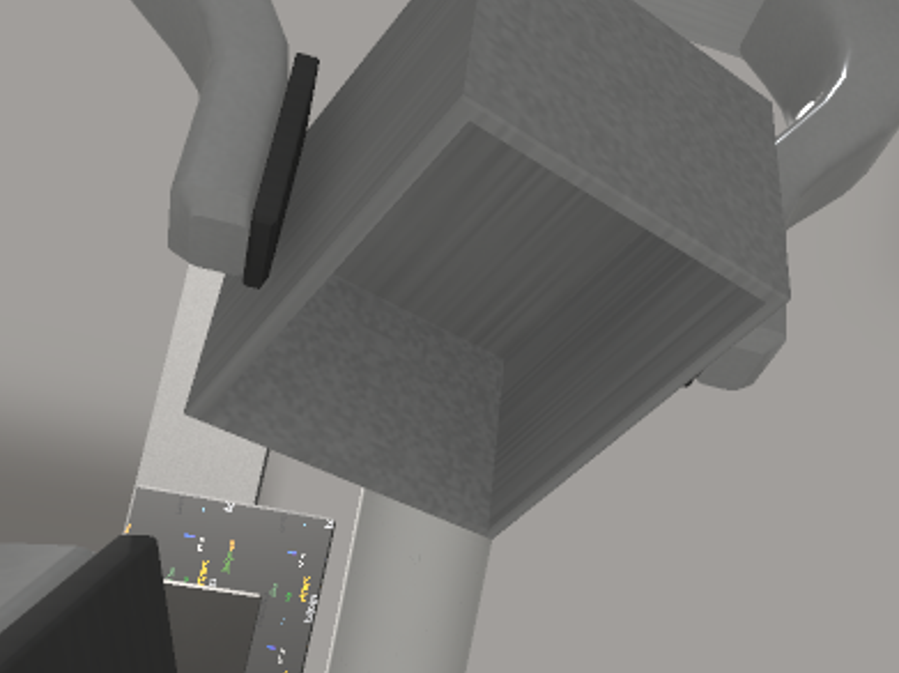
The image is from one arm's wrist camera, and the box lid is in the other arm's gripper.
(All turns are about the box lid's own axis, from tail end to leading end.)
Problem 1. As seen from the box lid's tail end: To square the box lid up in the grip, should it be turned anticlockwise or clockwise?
clockwise
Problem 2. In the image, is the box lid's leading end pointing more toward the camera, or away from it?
toward
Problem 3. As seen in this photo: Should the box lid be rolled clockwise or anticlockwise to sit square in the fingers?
anticlockwise
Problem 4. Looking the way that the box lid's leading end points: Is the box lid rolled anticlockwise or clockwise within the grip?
anticlockwise
